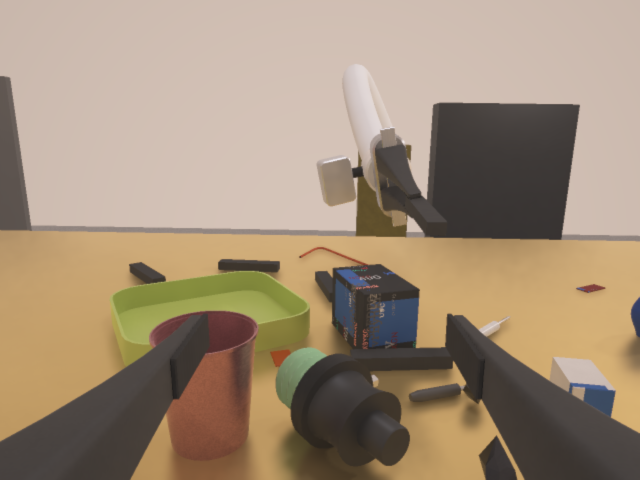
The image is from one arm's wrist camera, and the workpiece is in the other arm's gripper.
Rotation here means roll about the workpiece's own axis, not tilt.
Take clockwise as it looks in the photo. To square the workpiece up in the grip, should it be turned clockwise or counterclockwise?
counterclockwise
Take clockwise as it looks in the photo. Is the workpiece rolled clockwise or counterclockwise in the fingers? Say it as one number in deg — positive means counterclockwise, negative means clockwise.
-11
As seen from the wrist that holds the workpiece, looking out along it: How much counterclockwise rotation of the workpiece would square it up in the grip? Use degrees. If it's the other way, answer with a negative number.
-11
